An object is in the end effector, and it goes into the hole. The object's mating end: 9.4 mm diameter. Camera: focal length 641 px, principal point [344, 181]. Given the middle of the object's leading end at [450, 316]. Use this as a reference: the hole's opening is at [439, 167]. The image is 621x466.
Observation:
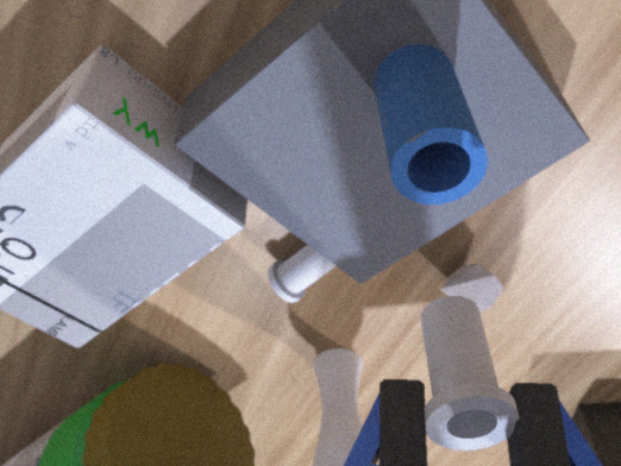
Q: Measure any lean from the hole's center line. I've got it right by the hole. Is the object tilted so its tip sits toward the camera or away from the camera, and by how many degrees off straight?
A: Tip away from the camera, 3°
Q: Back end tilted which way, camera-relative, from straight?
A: Toward the camera.
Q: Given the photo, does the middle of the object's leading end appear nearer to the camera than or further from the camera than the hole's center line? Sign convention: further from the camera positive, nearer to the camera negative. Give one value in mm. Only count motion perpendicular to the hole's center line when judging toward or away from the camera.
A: 14.7
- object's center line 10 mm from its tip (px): [460, 368]
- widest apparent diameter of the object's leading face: 59 px
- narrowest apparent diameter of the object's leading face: 39 px
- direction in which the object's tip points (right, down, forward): [-0.02, -0.60, 0.80]
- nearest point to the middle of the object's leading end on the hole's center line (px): [461, 247]
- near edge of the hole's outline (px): [433, 143]
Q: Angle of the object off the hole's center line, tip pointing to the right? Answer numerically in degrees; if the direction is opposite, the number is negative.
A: 1
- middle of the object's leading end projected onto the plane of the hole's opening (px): [430, 234]
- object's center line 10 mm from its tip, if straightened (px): [462, 369]
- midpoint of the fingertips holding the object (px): [464, 391]
